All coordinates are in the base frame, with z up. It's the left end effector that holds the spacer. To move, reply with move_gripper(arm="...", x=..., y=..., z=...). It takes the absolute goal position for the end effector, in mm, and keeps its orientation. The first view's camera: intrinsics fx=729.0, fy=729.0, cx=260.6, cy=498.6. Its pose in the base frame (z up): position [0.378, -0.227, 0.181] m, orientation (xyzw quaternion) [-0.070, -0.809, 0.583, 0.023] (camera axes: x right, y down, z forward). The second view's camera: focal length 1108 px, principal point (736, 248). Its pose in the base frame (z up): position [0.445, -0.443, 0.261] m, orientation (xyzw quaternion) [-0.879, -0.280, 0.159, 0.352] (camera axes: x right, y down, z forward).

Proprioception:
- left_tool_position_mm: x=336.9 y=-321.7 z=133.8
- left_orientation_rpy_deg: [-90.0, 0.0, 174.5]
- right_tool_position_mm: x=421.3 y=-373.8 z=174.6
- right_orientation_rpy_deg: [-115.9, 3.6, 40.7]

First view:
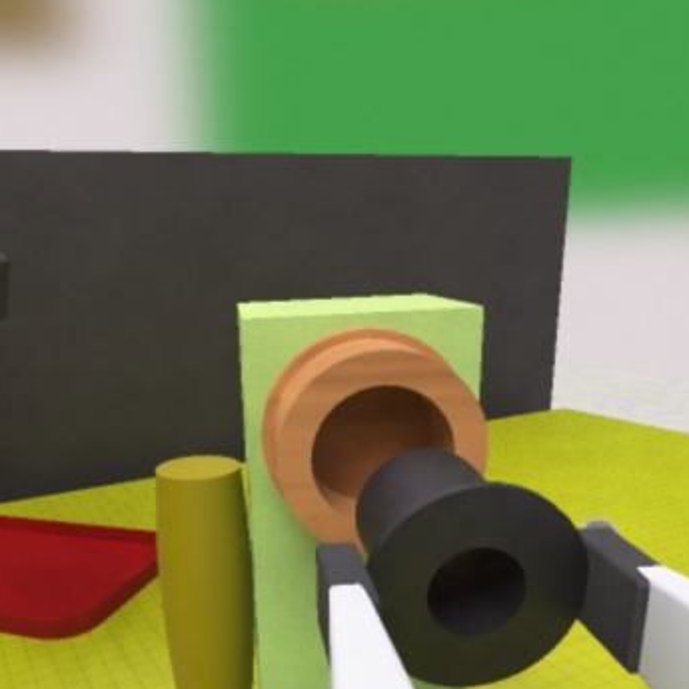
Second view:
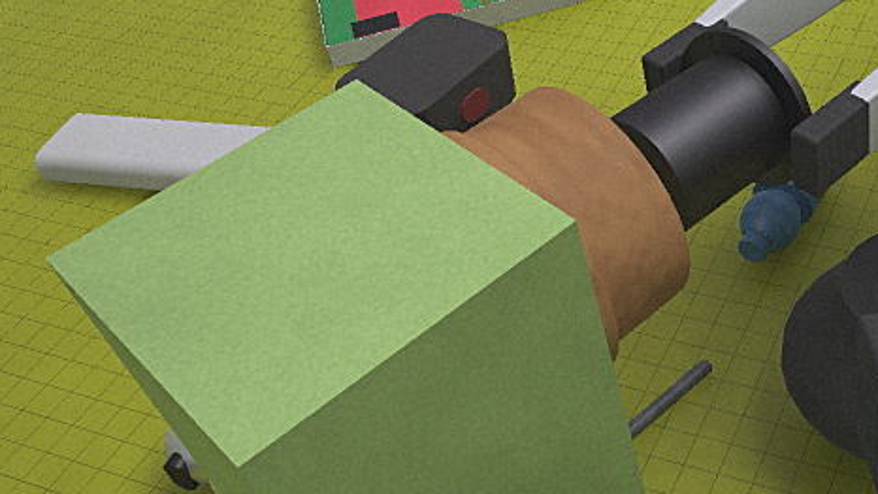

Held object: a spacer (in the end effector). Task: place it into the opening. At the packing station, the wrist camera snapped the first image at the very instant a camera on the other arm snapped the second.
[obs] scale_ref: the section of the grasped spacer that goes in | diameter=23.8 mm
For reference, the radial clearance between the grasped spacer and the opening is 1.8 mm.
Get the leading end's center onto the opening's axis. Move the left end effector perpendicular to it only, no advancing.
move_gripper(arm="left", x=341.4, y=-322.1, z=141.1)

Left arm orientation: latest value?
[-90.0, 0.0, 174.5]
